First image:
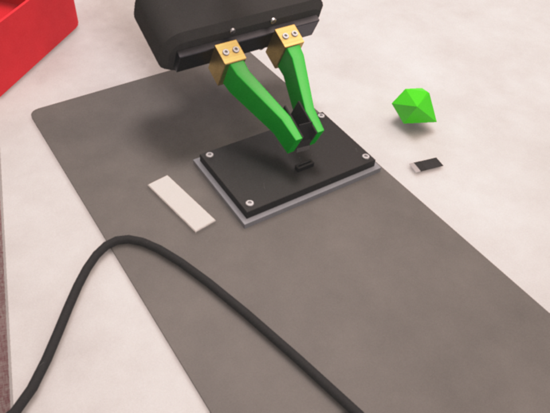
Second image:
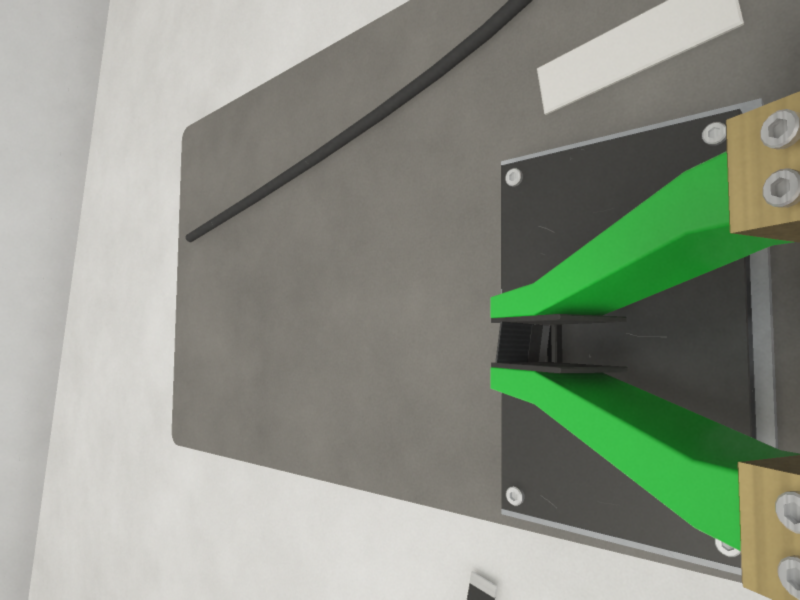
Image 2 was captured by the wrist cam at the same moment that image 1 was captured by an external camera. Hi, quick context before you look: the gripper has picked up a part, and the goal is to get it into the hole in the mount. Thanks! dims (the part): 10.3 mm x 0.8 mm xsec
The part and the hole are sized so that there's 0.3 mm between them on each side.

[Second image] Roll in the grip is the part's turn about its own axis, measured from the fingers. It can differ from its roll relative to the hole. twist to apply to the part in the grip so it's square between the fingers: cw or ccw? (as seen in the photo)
ccw

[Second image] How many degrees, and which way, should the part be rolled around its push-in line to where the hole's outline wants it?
7.9° counterclockwise.

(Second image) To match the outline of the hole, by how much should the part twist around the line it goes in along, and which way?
Anticlockwise, 7.9°.

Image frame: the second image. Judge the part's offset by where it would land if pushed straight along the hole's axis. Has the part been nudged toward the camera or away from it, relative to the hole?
Toward it
